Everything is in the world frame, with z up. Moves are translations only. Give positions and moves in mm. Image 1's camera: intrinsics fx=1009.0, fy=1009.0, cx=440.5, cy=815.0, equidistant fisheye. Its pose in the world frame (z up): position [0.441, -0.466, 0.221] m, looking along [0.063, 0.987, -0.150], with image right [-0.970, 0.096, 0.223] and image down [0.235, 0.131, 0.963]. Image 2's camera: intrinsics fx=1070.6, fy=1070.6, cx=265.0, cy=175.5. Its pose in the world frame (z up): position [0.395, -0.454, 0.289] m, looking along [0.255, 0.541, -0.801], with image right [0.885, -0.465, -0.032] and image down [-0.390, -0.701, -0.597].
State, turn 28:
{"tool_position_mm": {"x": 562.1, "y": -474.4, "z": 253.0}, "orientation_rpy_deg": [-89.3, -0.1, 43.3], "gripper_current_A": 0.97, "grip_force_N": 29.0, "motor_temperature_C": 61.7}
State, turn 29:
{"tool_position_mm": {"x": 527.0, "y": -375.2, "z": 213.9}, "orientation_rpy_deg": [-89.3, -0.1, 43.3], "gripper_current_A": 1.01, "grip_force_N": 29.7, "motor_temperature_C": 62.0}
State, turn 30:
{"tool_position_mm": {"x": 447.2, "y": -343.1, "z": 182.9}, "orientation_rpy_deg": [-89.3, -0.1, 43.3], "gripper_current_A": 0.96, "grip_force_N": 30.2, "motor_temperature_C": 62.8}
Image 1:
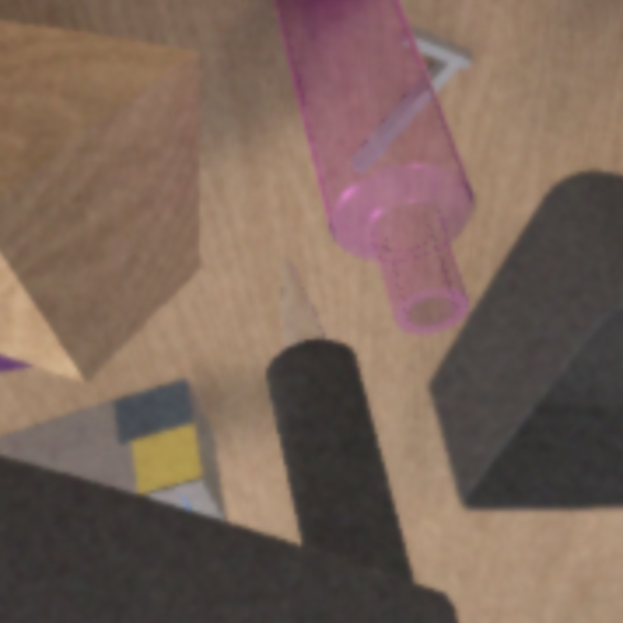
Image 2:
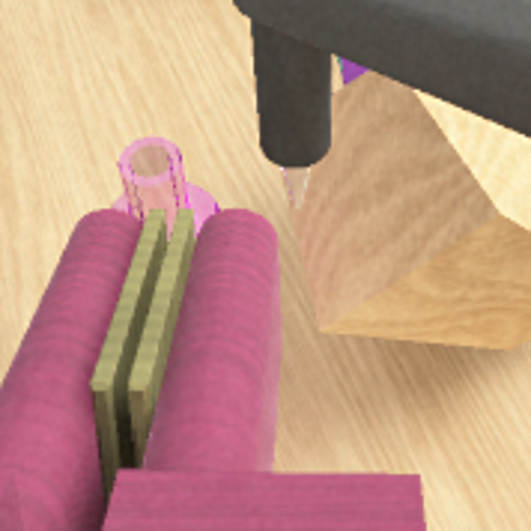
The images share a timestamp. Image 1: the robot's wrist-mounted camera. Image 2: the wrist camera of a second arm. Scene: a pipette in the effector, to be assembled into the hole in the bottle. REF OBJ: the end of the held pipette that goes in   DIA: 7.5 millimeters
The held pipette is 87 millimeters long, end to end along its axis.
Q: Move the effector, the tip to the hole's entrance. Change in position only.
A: {"x": -20.2, "y": 27.1, "z": -3.5}
